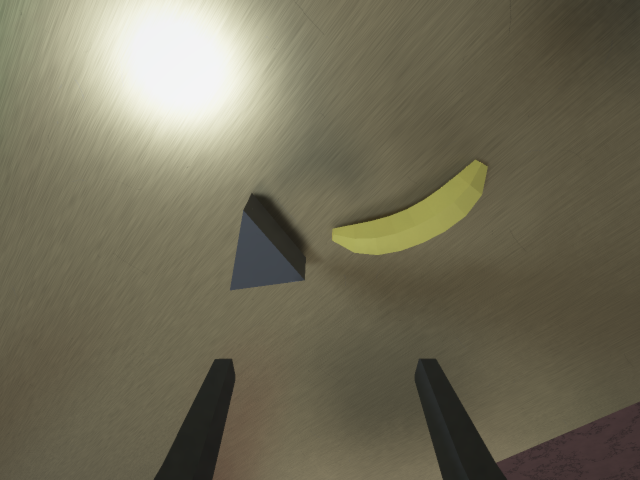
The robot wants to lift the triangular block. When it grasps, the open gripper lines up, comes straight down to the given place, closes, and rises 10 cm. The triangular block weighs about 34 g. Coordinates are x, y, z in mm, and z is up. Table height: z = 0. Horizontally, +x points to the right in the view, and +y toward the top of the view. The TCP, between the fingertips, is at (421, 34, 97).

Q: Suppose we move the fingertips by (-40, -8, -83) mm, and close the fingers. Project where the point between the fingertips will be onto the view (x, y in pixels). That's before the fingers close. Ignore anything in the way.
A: (263, 270)

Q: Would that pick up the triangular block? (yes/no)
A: yes

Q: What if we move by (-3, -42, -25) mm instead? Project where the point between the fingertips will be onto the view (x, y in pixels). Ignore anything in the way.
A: (318, 377)

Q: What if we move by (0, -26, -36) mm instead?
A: (323, 342)

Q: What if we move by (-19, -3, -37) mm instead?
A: (289, 312)

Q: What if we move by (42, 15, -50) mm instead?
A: (399, 271)

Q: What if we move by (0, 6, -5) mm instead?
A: (325, 349)

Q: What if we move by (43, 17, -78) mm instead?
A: (389, 241)

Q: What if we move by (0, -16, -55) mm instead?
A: (322, 307)

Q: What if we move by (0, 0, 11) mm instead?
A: (326, 391)
